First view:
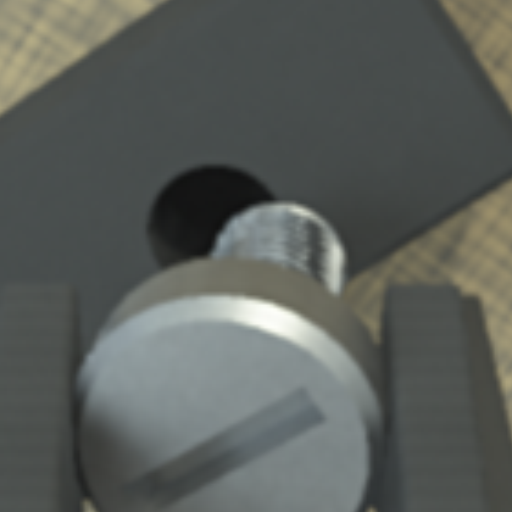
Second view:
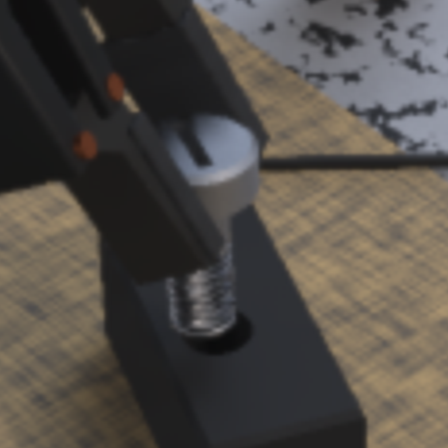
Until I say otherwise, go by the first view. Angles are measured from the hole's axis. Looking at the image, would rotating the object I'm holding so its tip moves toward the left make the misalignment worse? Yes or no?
No
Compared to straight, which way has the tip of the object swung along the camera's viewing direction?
Toward the camera
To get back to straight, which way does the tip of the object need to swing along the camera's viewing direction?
Away from the camera
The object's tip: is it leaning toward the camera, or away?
toward
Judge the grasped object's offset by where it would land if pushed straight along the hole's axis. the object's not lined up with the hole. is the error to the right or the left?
to the right
